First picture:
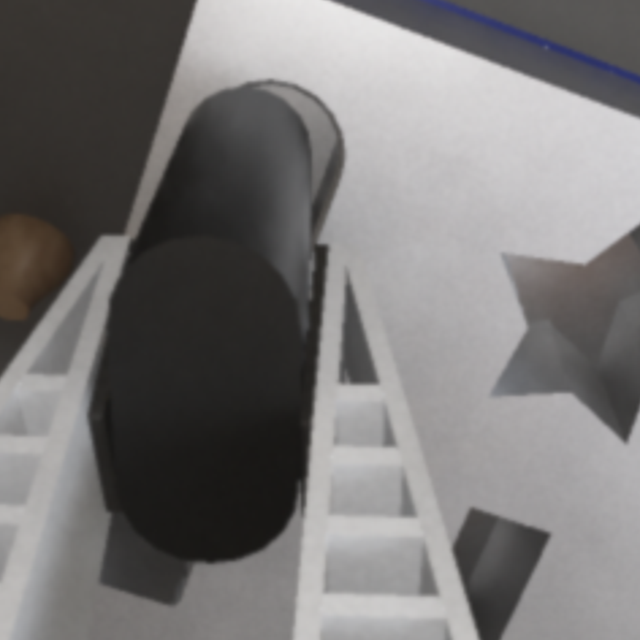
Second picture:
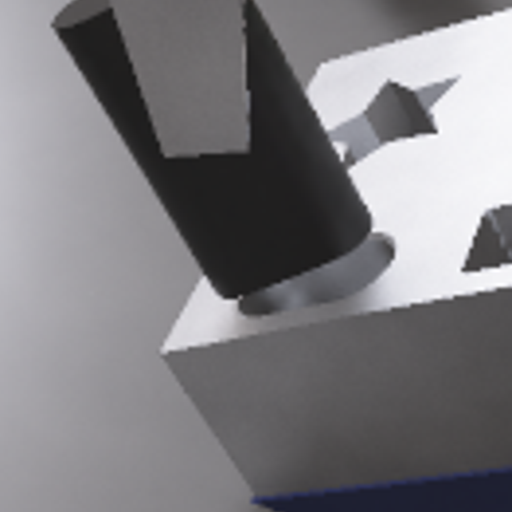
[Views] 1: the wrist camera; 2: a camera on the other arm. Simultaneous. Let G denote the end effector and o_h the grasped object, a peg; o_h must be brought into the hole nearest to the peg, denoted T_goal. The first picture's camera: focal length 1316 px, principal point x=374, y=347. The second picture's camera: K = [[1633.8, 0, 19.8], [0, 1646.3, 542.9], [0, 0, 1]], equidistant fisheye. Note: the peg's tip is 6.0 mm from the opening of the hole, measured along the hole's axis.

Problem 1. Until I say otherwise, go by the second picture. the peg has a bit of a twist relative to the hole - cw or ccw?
ccw

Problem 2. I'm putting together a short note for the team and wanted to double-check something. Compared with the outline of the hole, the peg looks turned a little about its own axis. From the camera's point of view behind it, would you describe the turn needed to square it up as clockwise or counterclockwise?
Clockwise
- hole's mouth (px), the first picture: x=252, y=207
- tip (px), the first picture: x=246, y=210
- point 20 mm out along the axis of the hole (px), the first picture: x=239, y=249
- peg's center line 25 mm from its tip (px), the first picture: x=233, y=271
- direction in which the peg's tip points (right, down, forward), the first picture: [-0.03, -0.40, 0.92]
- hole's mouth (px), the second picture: x=312, y=274
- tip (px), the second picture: x=292, y=254
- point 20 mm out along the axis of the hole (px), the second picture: x=264, y=195
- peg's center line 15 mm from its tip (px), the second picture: x=258, y=193
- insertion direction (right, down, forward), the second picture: [0.54, 0.68, 0.49]
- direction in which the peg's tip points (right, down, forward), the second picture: [0.52, 0.71, 0.48]
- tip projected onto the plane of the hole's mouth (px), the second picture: x=307, y=278
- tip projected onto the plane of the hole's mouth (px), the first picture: x=250, y=198
